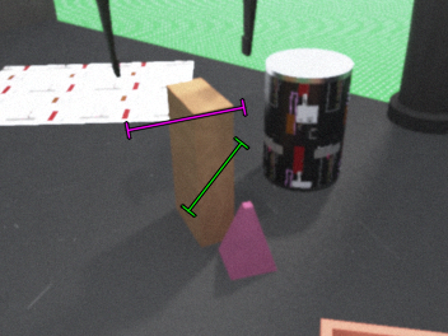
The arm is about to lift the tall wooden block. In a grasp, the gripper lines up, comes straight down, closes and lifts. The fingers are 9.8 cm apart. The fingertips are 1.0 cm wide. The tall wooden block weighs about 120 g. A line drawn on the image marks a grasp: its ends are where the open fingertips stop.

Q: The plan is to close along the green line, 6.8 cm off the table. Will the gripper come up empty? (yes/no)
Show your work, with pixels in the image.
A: Open fingertips: [188, 210] and [241, 143]
Way in: clear.
The fingers overlap it by 4.8 cm from their tips.
They only catch its edge, so the first finger pushes it aside.
Answer: yes
